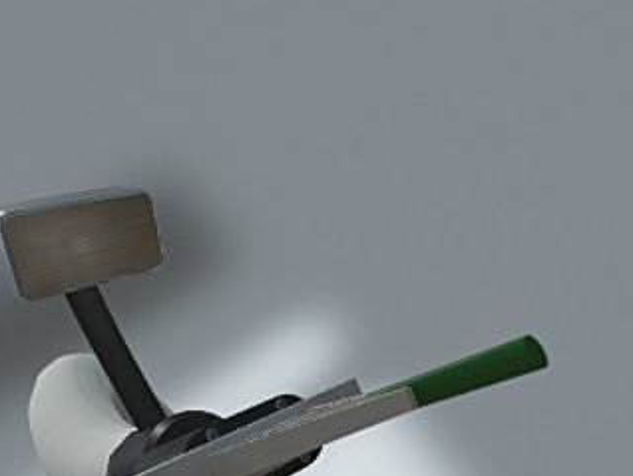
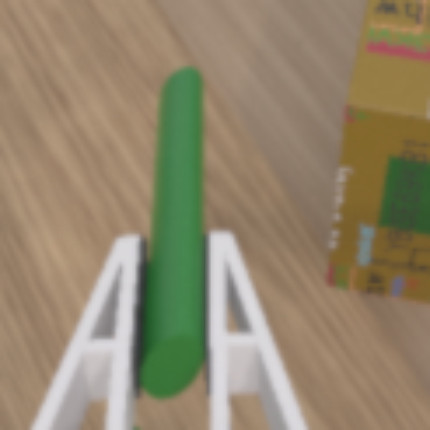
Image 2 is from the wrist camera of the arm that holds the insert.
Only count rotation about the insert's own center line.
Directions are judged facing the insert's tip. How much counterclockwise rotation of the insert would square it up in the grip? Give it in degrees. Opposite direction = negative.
-27
